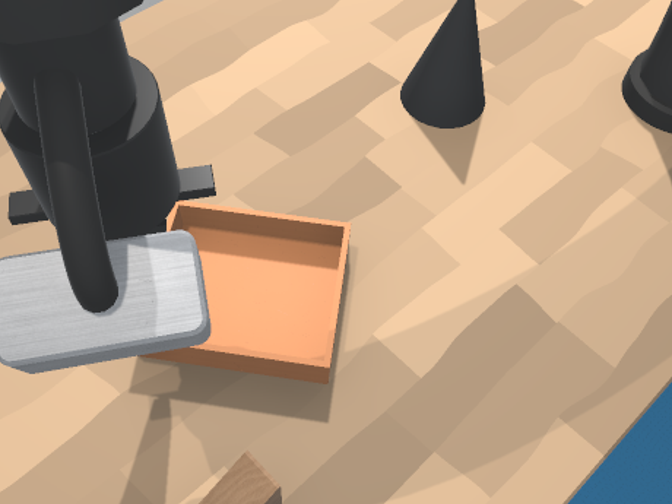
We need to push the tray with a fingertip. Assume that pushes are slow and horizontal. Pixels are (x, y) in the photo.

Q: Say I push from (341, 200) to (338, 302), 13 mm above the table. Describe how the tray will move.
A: It slides, and turns clockwise by about 35° (seen from above).
